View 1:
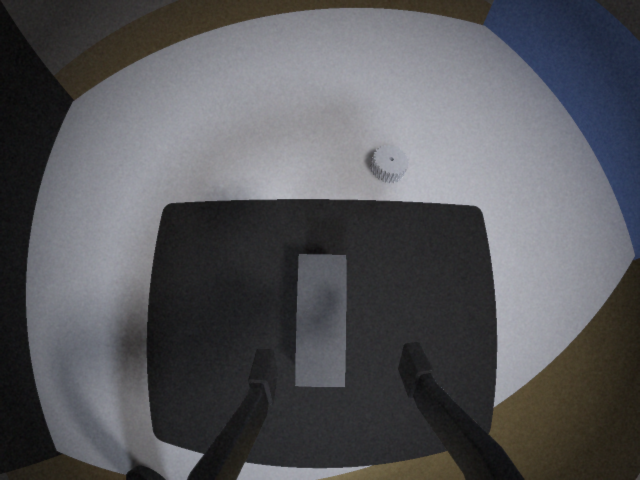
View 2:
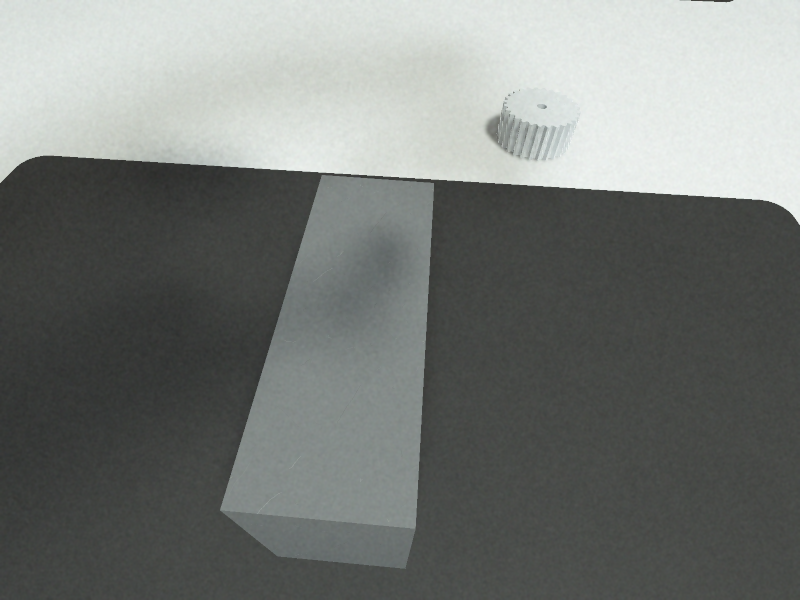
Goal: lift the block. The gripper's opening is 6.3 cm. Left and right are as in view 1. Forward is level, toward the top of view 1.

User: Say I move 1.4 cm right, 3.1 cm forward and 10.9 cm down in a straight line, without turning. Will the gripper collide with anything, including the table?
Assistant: Yes.
